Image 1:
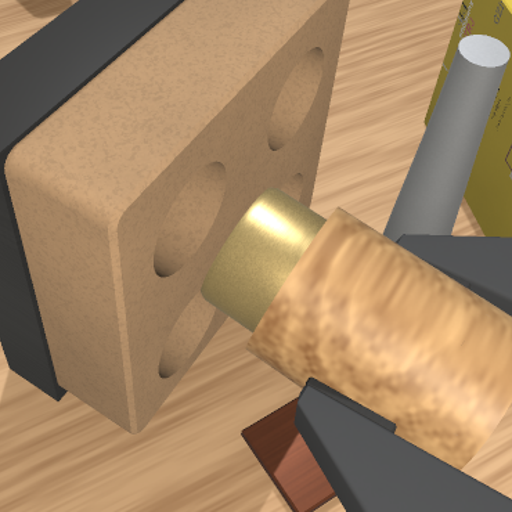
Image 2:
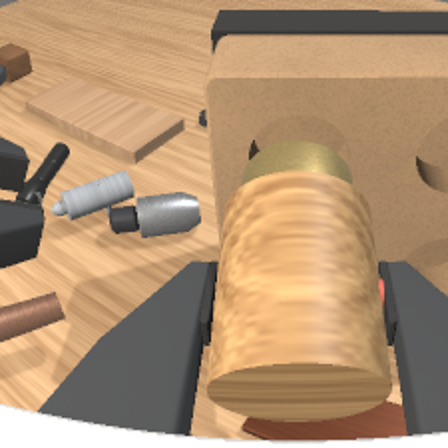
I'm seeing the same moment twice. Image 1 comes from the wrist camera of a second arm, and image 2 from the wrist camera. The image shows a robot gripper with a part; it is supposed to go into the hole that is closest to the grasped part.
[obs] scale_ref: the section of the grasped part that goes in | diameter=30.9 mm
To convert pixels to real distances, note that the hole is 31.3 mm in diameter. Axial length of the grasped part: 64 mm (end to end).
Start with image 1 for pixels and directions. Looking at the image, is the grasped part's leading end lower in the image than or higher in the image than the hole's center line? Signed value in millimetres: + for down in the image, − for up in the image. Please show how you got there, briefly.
Tip at [236, 240], hole at [191, 220]
Gap along the axis ≈ 13.3 mm
Pushed straight in, it lands at [189, 215]
Its miss has a component of 3.2 px up in the image
Scale that way ≈ 4.16 px/mm
Offset = 3.2 / 4.16 = 0.8 mm
Final answer: -0.8
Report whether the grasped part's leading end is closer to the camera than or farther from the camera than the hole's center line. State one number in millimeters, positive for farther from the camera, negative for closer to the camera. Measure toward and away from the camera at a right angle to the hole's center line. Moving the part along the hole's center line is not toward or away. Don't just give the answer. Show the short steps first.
Image 1: tip at [236, 240], hole at [191, 220]
Image 2: tip at [296, 177], hole at [299, 158]
Let g be the gap along the axis, d the offset away from image 1's camera, and s the offset downward in image 1
s ≈ -0.8 mm
In image 1 it looks 11.6 mm out along the axis: 0.94 g + 0.35 d = 11.6
In image 2 it looks -0.8 mm across the axis (right is positive): 0.55 d - 0.83 s = -0.8
Solving: g = 13.3 mm, d = -2.7 mm
Final answer: -2.7
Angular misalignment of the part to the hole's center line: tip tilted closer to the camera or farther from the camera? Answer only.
Closer
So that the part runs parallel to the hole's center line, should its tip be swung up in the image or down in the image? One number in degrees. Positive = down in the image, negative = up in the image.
5
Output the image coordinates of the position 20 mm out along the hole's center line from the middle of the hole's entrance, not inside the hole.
[262, 258]
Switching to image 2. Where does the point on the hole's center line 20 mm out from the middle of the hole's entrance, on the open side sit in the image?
[299, 199]
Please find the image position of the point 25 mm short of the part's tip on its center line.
[297, 249]
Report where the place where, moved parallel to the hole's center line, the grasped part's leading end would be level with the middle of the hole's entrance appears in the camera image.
[297, 151]
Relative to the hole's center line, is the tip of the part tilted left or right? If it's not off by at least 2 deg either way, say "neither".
neither
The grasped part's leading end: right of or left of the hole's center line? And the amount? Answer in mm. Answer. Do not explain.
0.8 mm left
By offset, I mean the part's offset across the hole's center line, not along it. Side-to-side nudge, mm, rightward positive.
0.8 mm
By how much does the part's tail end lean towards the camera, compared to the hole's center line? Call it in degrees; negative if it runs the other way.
-11
